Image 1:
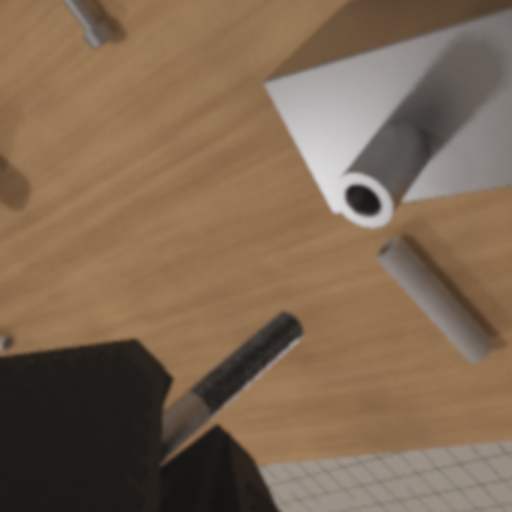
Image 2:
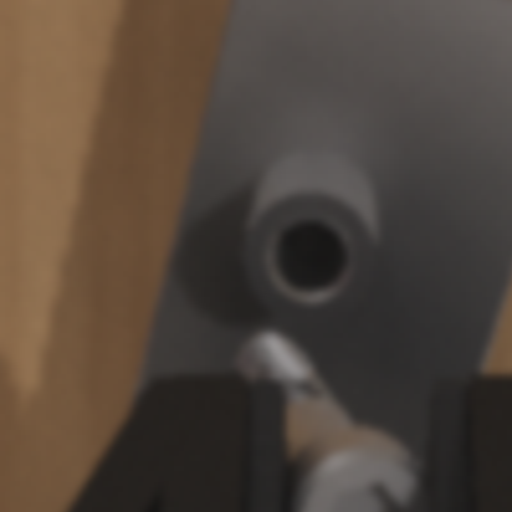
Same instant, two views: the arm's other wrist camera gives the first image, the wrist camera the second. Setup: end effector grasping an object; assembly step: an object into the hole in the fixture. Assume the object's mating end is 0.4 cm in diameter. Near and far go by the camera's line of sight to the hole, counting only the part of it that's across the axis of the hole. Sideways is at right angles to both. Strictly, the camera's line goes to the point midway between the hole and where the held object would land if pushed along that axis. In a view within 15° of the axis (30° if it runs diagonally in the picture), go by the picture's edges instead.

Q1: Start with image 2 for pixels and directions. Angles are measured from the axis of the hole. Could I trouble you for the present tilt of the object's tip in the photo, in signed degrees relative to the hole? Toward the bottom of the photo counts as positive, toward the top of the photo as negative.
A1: +5°
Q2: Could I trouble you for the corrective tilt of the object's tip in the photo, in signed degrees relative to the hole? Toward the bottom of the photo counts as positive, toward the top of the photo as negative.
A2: -5°
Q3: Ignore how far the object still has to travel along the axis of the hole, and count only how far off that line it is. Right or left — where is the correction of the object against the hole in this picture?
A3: Right
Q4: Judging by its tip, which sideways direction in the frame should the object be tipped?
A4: Right
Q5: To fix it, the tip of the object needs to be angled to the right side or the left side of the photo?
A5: It needs to be angled to the right side.
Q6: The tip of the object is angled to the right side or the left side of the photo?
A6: It is angled to the left side.
